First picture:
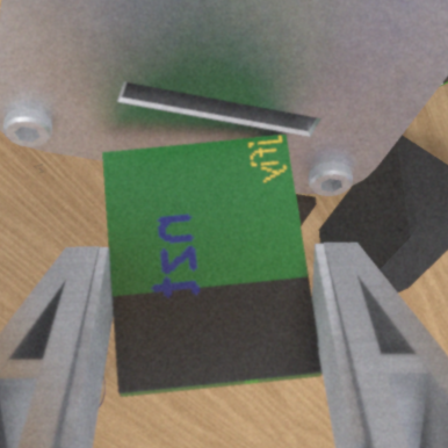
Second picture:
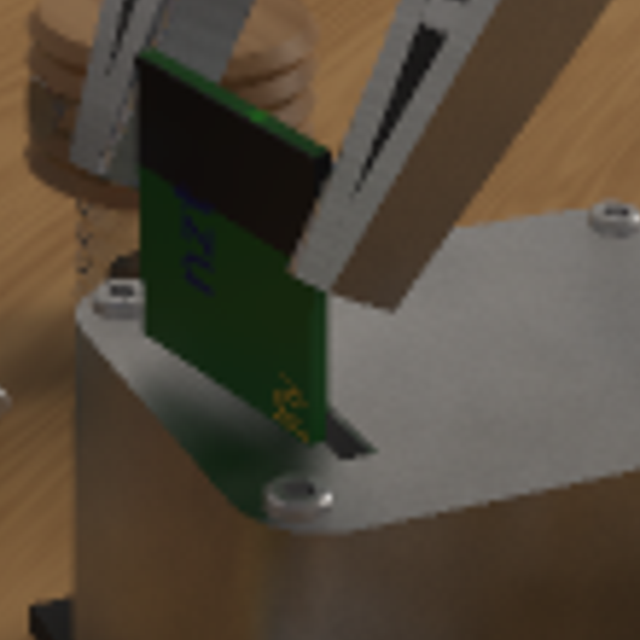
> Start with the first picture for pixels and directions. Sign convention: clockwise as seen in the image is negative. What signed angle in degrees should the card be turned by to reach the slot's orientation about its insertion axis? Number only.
-17.7
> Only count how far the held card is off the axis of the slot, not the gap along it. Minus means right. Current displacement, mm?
3.5 mm
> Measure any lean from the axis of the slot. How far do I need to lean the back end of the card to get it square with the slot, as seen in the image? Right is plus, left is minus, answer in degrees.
-5.2°
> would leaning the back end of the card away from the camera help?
no
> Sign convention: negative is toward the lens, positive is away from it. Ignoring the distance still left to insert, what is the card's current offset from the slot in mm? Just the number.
5.7
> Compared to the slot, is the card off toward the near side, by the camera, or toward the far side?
Toward the far side, 5.7 mm.
